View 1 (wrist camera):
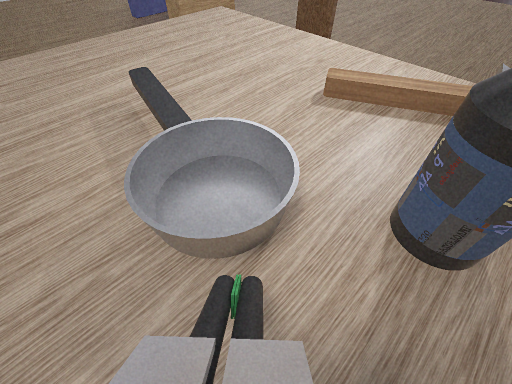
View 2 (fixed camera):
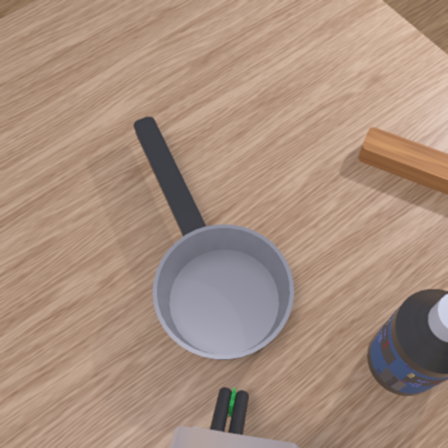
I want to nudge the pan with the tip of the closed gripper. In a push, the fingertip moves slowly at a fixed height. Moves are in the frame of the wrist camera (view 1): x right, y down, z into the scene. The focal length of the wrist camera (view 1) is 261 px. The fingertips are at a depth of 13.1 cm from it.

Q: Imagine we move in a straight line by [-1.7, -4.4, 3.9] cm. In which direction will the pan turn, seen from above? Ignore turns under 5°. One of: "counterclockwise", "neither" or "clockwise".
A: neither

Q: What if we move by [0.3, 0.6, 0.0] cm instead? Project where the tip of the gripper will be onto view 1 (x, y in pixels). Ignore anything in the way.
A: [244, 296]

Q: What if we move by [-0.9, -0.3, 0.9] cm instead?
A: [223, 273]

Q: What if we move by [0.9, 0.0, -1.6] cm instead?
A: [256, 297]

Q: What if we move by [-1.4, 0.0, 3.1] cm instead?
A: [218, 266]

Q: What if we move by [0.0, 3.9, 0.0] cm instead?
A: [238, 361]

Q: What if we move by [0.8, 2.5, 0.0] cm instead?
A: [254, 334]
